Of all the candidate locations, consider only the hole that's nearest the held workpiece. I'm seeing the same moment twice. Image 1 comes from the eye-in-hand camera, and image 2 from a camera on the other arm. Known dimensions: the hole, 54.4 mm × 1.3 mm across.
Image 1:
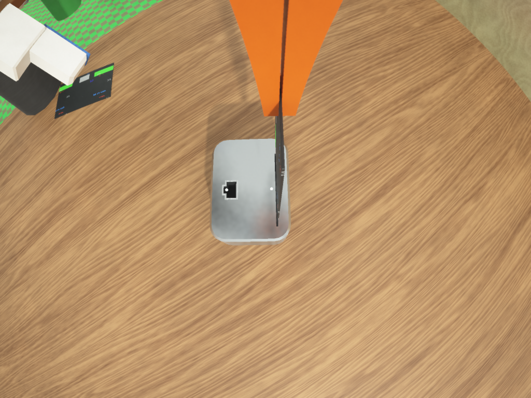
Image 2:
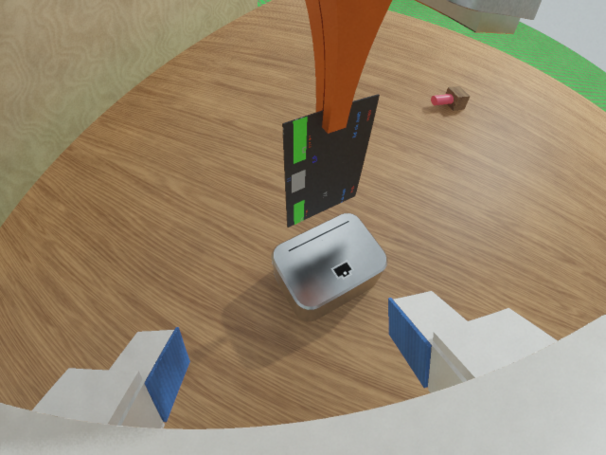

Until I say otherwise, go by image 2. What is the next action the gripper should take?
It's lined up and straight, so slide it straight in.
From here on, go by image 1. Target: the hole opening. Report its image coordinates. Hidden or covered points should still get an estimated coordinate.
(276, 188)
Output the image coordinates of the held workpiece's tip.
(276, 173)
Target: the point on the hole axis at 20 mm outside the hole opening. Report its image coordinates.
(276, 180)
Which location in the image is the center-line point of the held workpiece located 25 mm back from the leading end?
(277, 158)
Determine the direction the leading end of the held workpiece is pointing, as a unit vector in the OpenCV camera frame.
[0.03, 0.23, 0.97]
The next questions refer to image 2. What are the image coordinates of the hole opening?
(319, 235)
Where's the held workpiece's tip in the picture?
(322, 211)
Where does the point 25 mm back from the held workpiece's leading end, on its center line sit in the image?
(325, 187)
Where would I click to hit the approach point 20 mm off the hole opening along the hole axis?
(321, 221)
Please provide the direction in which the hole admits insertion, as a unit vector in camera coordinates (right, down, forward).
[-0.01, 0.52, 0.85]
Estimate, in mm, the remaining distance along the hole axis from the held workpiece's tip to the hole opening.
33.5 mm
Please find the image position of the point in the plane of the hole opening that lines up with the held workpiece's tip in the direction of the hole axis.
(319, 235)
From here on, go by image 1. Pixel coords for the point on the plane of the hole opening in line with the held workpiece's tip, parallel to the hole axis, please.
(276, 188)
